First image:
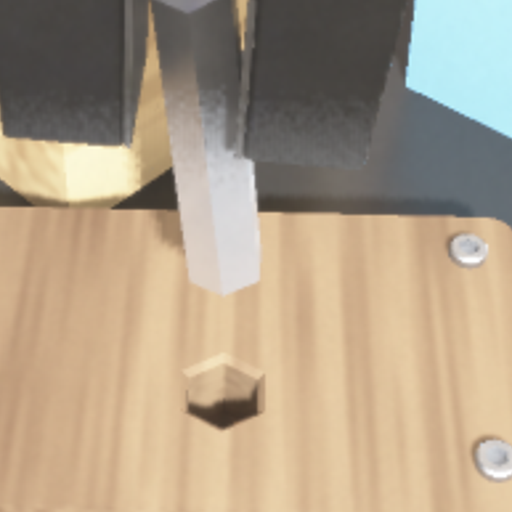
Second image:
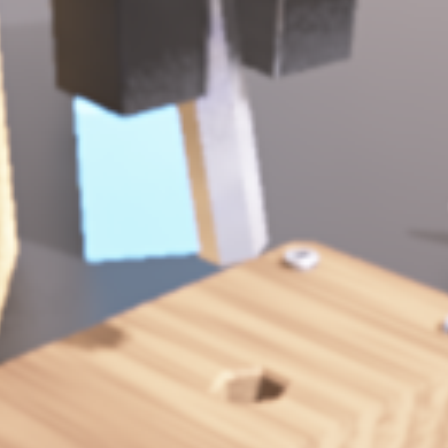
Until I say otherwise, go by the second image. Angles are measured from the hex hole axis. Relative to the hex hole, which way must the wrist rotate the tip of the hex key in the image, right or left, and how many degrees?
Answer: Left, 7 degrees

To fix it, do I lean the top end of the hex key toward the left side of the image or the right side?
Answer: Right side

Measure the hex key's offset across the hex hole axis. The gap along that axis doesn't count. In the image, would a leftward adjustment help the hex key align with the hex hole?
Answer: No

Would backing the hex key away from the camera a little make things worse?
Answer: Yes

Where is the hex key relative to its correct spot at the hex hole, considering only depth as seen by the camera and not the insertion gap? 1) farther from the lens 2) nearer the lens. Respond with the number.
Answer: 1
